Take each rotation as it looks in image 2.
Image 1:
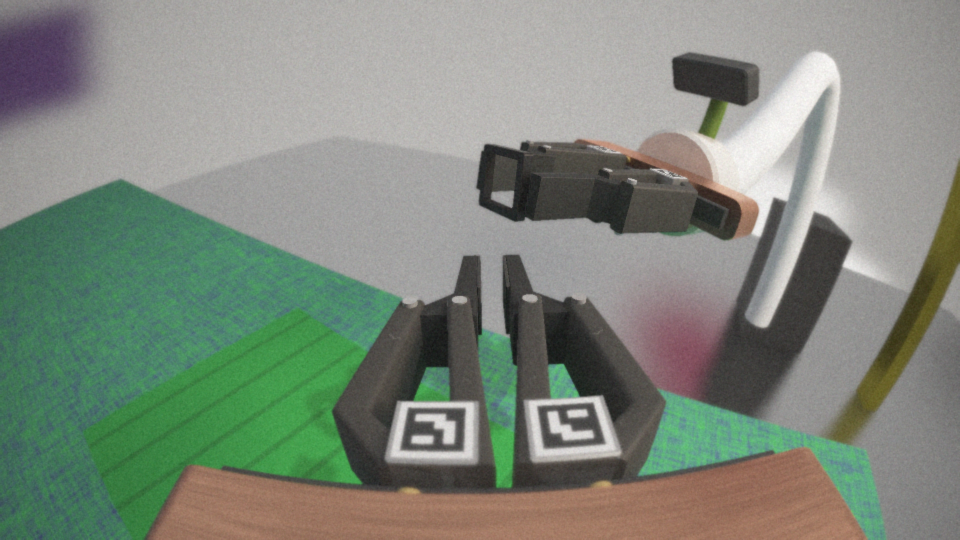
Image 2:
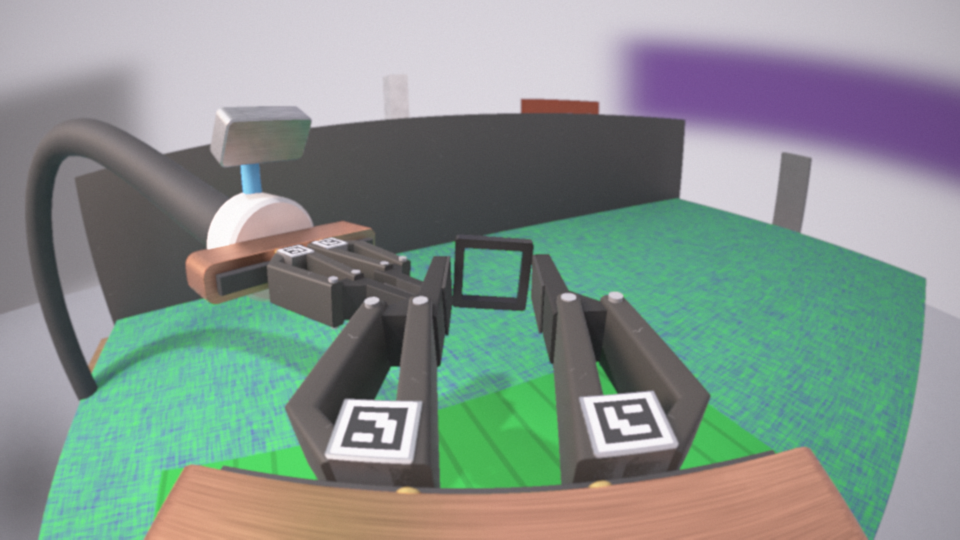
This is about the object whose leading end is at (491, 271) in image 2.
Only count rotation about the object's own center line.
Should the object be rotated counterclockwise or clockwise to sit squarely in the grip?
Counterclockwise
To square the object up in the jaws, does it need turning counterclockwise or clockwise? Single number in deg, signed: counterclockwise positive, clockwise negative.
5
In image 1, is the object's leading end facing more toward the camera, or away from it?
Toward
